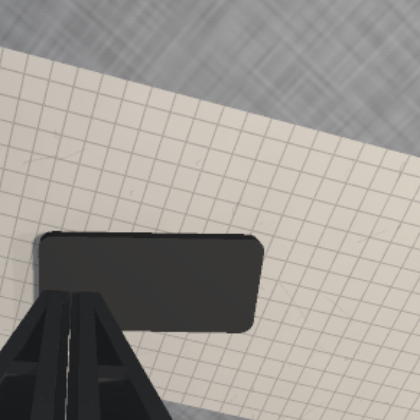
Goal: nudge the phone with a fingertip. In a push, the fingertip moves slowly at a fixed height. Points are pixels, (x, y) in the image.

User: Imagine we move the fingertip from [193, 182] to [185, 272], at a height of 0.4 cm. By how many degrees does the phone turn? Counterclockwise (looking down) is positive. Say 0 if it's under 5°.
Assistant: -19
